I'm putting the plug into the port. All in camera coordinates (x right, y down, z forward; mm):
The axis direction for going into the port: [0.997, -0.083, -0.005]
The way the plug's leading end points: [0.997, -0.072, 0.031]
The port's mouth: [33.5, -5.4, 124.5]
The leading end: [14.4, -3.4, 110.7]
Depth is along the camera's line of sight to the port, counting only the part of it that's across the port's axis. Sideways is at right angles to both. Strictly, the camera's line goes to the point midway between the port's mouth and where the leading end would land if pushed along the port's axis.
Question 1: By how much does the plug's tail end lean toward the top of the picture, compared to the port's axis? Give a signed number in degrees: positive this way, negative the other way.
1
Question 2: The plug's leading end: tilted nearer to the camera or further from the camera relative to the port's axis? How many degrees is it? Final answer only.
further, 2°
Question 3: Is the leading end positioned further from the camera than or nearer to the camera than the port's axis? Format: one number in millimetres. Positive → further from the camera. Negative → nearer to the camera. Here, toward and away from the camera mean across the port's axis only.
-14
